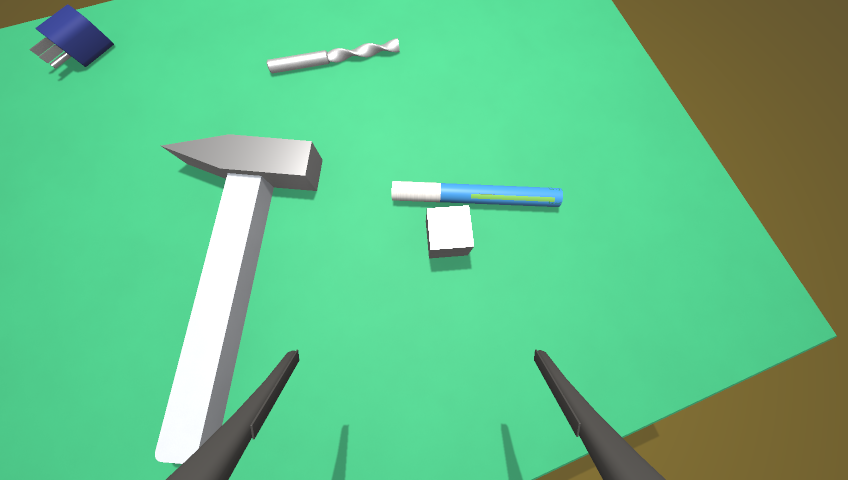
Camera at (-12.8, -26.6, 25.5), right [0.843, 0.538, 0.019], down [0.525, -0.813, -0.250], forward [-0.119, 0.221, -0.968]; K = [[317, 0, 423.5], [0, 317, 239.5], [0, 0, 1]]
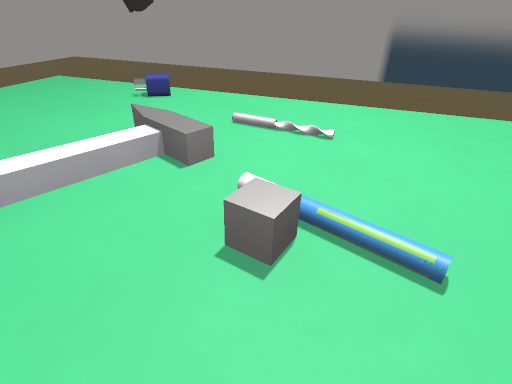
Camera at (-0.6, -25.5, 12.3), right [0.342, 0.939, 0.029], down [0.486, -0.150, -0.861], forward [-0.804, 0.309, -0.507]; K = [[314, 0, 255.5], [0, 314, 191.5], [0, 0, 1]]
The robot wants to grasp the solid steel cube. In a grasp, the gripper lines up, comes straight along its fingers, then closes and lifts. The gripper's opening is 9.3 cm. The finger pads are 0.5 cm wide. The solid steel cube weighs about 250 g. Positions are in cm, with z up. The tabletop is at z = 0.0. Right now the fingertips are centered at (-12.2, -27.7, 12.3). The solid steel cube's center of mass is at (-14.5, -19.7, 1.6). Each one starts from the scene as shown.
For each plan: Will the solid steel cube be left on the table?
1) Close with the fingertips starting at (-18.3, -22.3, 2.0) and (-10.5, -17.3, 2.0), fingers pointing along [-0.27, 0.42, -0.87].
No
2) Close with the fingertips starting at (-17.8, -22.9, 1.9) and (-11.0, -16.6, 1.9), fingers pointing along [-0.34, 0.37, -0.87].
No
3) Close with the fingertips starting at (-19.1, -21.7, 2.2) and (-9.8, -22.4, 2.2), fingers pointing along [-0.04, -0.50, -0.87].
Yes
